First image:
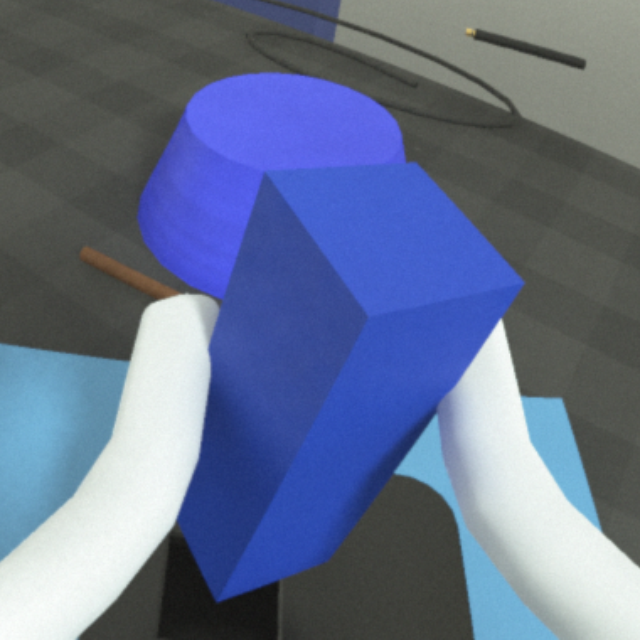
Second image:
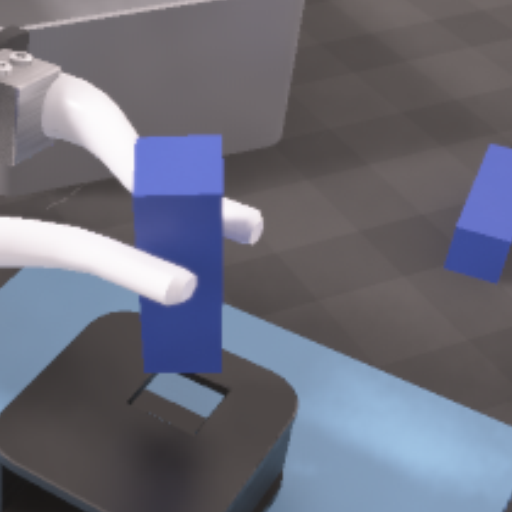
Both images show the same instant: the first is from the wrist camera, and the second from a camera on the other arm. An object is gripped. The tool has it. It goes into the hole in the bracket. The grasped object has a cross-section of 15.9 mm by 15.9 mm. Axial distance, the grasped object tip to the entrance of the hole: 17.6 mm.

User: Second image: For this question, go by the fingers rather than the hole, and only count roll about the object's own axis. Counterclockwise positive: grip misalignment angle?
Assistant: +30°
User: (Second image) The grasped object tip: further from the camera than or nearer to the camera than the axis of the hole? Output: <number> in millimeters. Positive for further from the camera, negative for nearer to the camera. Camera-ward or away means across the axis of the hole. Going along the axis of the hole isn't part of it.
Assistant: -2
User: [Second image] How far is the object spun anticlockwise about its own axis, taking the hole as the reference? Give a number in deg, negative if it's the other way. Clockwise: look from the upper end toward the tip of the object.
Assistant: 30
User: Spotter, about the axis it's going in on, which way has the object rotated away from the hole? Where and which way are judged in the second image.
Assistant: Counterclockwise
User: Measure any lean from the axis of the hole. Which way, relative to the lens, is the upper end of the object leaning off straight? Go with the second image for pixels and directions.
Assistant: Toward the lens
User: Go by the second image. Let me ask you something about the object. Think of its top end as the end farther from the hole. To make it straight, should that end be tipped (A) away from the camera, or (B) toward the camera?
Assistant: A
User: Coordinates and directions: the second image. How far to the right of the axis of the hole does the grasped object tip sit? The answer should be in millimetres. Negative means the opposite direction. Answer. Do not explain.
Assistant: 0
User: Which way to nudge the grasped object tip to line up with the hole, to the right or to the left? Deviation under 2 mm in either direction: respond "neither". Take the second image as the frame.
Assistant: neither
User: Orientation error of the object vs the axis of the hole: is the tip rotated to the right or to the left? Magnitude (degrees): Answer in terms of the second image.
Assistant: 5° right
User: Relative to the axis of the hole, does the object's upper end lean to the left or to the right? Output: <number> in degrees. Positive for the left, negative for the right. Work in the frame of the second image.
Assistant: 5
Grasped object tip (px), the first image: (245, 528)
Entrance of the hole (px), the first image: (221, 588)
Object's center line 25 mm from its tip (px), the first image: (303, 416)
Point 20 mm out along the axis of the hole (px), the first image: (227, 521)
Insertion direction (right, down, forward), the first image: [-0.15, 0.80, 0.59]
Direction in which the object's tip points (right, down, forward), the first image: [-0.31, 0.75, 0.58]
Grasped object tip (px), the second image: (182, 343)
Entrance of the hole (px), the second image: (178, 394)
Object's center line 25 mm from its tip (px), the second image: (180, 261)
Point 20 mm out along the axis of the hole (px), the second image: (186, 328)
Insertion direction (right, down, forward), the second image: [0.00, 0.76, 0.65]
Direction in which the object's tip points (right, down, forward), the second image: [0.12, 0.67, 0.73]
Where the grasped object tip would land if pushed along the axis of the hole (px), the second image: (175, 401)
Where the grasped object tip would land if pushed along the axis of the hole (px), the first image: (237, 586)
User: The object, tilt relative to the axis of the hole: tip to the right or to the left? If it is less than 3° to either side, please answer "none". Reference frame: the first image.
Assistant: Left
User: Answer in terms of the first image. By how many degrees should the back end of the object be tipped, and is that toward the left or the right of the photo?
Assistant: 9°, toward the left.
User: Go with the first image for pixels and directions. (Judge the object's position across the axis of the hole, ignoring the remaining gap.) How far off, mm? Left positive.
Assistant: -2 mm
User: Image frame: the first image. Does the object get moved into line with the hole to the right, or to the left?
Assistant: left
